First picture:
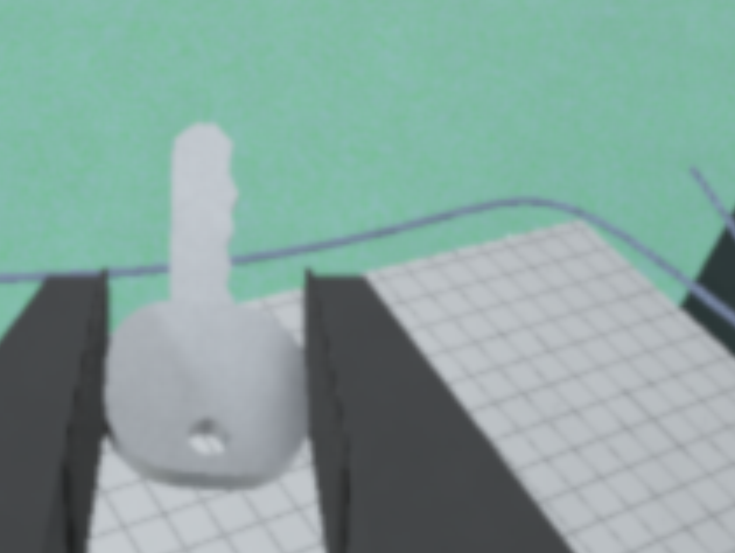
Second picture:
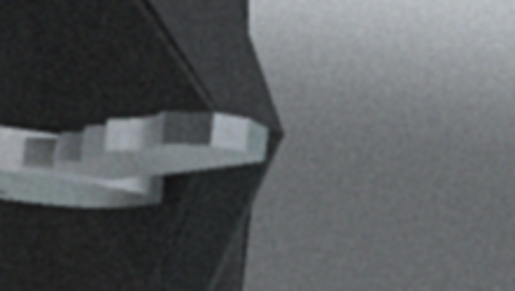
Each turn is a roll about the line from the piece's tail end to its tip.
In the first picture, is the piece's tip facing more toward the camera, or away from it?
away
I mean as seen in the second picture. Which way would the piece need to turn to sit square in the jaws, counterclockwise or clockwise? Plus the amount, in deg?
8° clockwise
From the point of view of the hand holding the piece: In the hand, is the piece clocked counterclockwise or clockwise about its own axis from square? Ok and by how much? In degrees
8° clockwise
